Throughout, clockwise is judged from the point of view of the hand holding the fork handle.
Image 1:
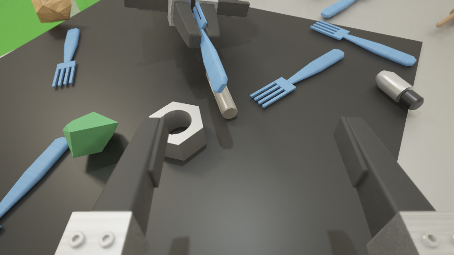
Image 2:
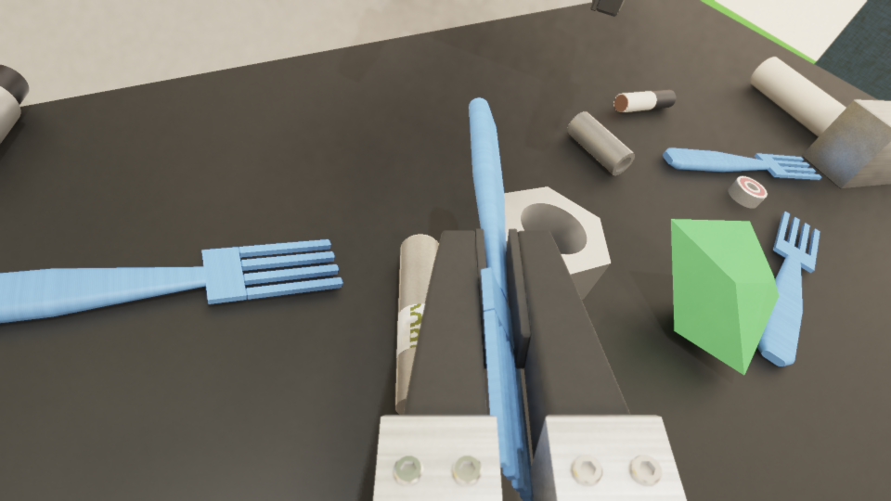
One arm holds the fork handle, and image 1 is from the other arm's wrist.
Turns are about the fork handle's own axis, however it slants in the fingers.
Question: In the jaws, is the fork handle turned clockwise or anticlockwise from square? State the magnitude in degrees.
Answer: 20° anticlockwise
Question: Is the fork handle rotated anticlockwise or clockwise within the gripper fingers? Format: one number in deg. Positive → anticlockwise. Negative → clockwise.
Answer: 20
